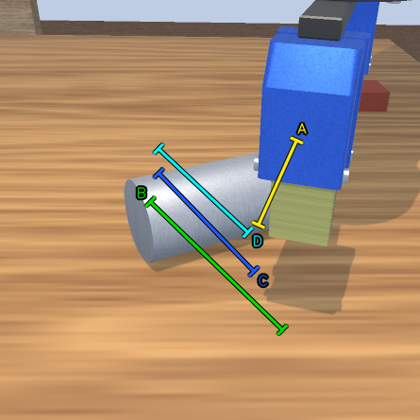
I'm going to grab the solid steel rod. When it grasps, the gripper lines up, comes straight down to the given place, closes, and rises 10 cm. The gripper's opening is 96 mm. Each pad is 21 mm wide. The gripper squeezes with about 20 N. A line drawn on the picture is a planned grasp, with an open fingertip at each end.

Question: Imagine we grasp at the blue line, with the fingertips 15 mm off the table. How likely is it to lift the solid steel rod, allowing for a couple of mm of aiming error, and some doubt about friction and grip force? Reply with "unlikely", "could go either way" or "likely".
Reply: likely
